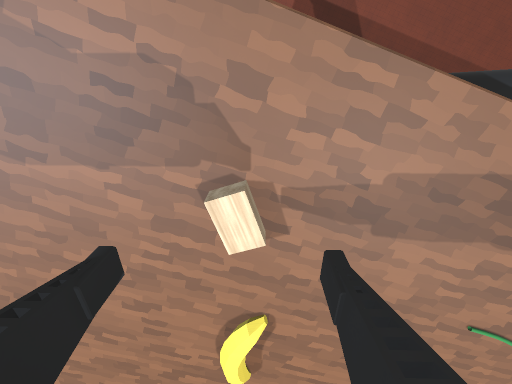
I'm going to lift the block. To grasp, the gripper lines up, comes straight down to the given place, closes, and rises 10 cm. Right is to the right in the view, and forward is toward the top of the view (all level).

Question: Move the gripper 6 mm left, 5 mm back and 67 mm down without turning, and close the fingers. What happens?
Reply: The fingers miss it, and close on air.

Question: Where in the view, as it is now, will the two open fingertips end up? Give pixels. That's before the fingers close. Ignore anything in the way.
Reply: [162, 206] and [293, 208]

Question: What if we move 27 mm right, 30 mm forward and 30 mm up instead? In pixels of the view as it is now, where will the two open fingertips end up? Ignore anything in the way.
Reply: [128, 254] and [435, 259]

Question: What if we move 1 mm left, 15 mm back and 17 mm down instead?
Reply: [141, 260] and [311, 263]

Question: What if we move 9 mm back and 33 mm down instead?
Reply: [151, 236] and [308, 239]

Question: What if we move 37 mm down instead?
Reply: [152, 221] and [308, 224]

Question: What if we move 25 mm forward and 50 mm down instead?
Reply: [153, 180] and [308, 182]

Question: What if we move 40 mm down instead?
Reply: [154, 219] and [307, 221]

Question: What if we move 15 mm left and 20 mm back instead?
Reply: [102, 287] and [289, 291]

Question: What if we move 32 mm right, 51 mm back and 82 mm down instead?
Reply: [217, 242] and [328, 244]
